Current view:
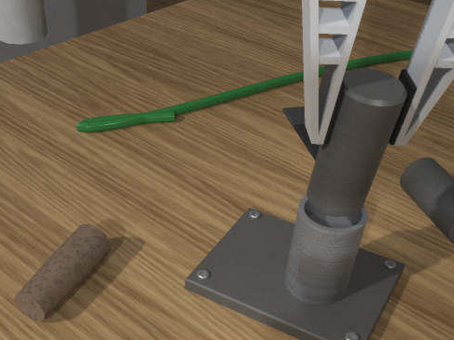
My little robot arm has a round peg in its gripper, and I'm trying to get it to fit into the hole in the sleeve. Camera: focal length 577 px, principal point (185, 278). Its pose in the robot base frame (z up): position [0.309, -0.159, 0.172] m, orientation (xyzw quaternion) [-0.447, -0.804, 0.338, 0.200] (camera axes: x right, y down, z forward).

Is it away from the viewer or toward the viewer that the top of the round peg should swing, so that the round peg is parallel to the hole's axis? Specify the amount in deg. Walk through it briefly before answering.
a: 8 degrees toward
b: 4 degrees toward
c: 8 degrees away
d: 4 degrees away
If it were straight, the round peg would be seen about 56° from end-on
It's seen about 52° from end-on
Its top leans 56 - 52 = 4° toward the viewer, so its leading end points away from the viewer
Final answer: d

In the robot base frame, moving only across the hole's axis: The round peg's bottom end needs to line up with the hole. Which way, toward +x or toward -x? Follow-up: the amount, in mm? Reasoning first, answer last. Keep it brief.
Move to the right ≈ 0.5 mm, along [-0.23, 0.97, 0.00]
Move away from the viewer ≈ 3.6 mm, along [-0.97, -0.23, 0.00]
x: 0.5 × -0.23 + 3.6 × -0.97 = -3.6 mm
Final answer: 3.6 mm -x

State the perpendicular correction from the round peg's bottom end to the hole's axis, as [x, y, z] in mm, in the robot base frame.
[-3.6, -0.3, 0.0]

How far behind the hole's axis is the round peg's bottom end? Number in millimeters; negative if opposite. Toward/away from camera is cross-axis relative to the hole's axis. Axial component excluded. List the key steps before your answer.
Leading end at (334, 199), hole at (332, 210)
Gap along the axis ≈ 7.2 mm
Pushed straight in, it lands at (330, 215)
Its miss has a component of 5.8 px toward the viewer
Scale that way ≈ 1.62 px/mm
Offset = 5.8 / 1.62 = 3.6 mm
Final answer: -3.6

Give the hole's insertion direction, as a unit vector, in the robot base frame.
[0.00, 0.00, -1.00]

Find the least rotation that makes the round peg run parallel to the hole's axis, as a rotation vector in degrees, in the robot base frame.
[5, -3, 0]

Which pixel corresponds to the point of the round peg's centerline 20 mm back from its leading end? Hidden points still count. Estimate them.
(350, 153)

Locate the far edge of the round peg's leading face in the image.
(337, 184)

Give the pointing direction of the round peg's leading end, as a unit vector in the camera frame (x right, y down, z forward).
[-0.07, 0.65, 0.75]

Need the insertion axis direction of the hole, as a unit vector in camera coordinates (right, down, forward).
[-0.02, 0.72, 0.69]

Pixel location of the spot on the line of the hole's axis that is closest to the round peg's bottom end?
(336, 194)
